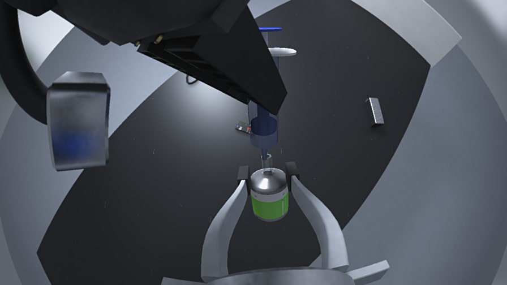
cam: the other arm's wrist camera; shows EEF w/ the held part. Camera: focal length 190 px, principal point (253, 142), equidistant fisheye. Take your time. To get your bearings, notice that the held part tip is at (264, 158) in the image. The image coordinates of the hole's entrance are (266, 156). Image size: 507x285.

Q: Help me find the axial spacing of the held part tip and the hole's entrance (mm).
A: 1 mm

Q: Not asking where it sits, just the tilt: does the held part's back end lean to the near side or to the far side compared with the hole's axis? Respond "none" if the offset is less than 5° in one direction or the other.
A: near side

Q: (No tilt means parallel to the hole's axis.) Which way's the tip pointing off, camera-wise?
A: Away from the camera.

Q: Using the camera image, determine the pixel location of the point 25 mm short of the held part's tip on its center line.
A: (264, 135)

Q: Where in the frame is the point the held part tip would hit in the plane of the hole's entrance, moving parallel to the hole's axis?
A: (264, 159)

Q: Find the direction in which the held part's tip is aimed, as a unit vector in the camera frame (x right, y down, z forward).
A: [0.05, 0.80, 0.60]

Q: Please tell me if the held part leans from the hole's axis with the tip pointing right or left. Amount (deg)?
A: left, 3°

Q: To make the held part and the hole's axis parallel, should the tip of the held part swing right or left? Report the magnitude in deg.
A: right, 3°

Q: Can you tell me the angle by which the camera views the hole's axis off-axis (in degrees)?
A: 60°

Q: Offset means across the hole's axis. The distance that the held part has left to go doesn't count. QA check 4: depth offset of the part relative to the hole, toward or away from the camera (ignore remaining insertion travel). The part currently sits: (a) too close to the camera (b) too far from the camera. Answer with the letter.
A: a

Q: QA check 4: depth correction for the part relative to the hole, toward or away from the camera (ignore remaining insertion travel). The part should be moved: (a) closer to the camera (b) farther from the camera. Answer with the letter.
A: b
